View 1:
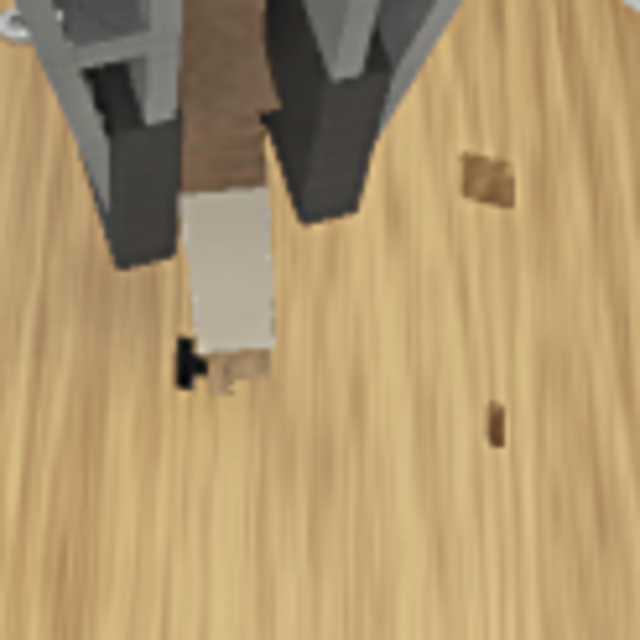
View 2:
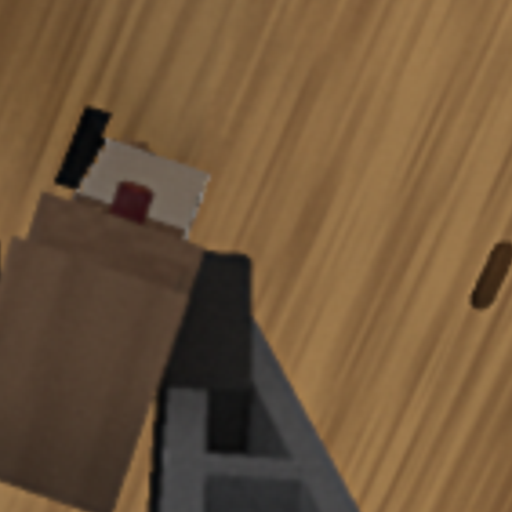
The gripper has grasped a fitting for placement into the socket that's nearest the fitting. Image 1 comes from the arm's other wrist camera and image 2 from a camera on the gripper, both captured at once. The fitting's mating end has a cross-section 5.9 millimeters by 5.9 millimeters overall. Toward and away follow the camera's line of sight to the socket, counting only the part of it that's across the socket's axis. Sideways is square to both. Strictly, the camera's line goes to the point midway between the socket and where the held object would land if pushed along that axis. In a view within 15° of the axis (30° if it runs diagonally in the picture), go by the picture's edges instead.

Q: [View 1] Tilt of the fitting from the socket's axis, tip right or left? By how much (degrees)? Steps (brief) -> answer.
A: Tip at (240, 370)
30 mm back along its center line: (219, 141)
If it were straight, that would be at (358, 167)
The difference has a component of 134.0 px left
At about 12.59 px/mm, that's 134.0 / 12.59 = 10.6 mm
Its back end leans asin(10.6 / 30) = 21° that way, so its tip points right
Final answer: 21° right

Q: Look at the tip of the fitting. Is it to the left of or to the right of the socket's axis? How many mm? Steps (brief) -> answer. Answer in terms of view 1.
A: Tip at (240, 370), socket at (205, 367)
Gap along the axis ≈ 1.6 mm
Pushed straight in, it lands at (235, 379)
Its miss has a component of 32.6 px right
Scale that way ≈ 10.19 px/mm
Offset = 32.6 / 10.19 = 3.2 mm
Final answer: 3.2 mm right

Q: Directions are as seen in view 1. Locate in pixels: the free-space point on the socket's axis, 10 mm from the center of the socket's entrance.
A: (236, 308)

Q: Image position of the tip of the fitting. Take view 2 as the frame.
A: (150, 187)

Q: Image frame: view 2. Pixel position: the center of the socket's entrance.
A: (109, 156)

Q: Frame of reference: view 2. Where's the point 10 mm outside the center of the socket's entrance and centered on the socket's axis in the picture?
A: (142, 210)

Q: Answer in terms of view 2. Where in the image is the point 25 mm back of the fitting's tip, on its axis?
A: (113, 268)

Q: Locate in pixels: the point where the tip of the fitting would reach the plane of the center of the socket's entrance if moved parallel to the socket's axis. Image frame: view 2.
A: (145, 178)

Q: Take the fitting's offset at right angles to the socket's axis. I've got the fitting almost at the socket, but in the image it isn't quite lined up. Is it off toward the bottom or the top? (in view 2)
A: bottom

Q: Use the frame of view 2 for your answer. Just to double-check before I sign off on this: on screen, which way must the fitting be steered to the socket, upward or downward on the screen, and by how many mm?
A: Upward, 1.9 mm
